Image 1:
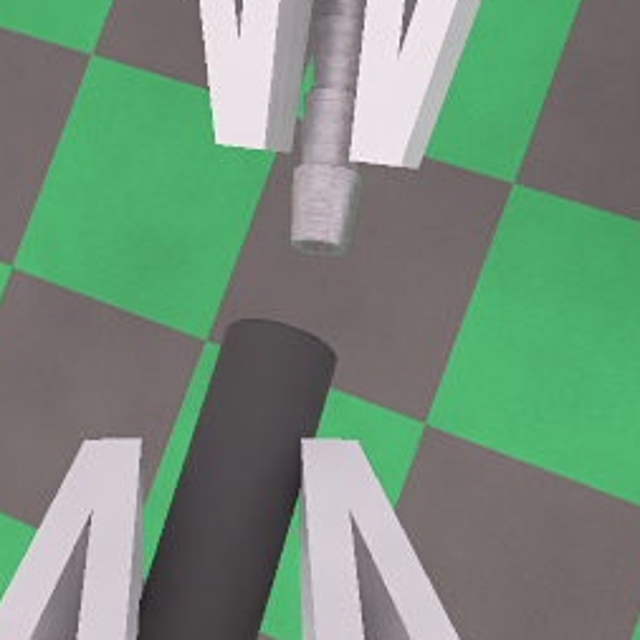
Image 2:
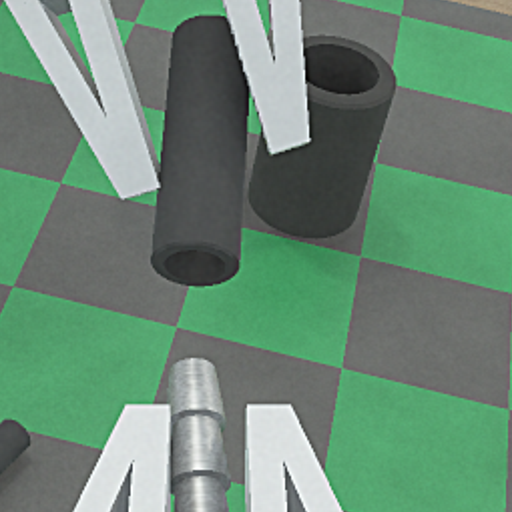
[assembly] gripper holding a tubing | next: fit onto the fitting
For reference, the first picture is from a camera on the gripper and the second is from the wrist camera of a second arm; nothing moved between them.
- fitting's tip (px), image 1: (318, 247)
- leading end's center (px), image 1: (282, 341)
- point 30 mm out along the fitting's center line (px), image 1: (272, 593)
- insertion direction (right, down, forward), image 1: [0.14, -0.96, 0.23]
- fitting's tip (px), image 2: (192, 371)
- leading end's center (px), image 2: (195, 266)
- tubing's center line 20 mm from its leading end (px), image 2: (206, 116)
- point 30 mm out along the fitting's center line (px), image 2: (180, 166)
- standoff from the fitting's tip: 0.0098 m
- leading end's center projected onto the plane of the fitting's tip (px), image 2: (200, 340)
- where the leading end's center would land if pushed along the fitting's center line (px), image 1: (298, 228)

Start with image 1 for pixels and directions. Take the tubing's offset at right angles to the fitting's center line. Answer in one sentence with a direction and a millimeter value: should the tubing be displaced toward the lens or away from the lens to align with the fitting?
It should be displaced 5.3 mm away from the lens.

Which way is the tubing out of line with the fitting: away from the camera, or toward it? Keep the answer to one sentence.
It is out of line toward the camera.

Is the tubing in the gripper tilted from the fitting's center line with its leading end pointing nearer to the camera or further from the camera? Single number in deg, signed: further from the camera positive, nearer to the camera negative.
+8

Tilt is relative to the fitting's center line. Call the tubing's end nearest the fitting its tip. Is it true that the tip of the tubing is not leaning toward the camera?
Yes

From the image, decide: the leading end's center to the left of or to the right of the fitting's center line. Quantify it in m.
0.0020 m left

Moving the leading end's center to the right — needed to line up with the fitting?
yes
